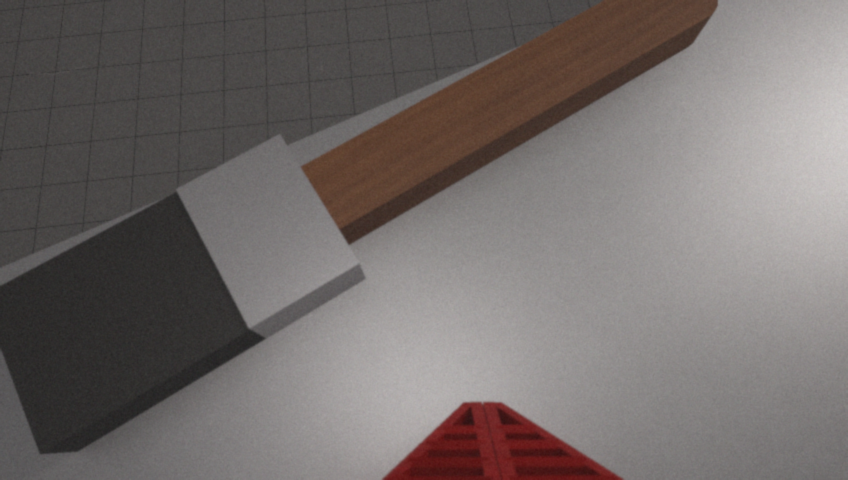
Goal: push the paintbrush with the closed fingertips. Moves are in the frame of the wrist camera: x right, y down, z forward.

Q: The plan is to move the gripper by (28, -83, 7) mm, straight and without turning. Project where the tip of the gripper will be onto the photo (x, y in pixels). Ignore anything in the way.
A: (604, 27)

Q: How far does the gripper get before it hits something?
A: All the way

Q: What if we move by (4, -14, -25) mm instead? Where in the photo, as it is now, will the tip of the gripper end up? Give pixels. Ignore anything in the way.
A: (519, 371)

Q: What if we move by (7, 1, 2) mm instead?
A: (515, 412)

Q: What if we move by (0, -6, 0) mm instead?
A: (482, 383)
